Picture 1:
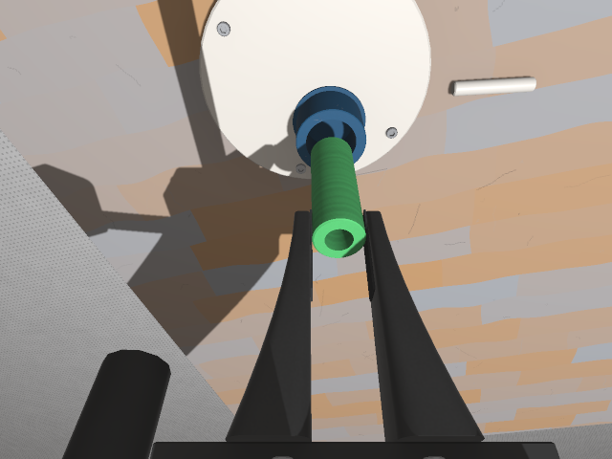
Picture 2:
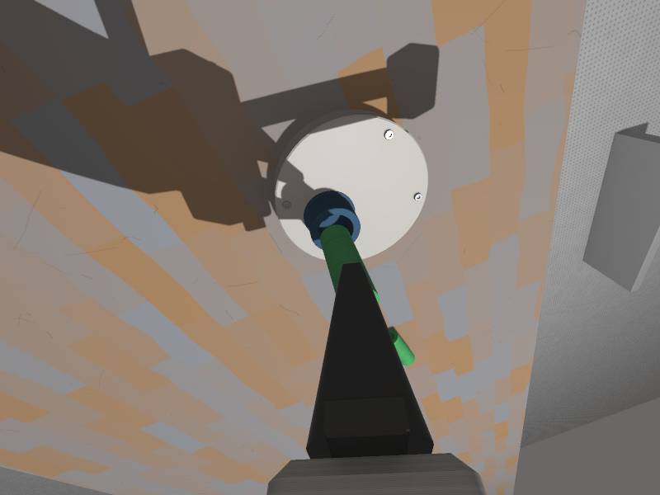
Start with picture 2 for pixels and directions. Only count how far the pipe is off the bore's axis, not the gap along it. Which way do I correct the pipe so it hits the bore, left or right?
right

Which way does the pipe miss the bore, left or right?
left
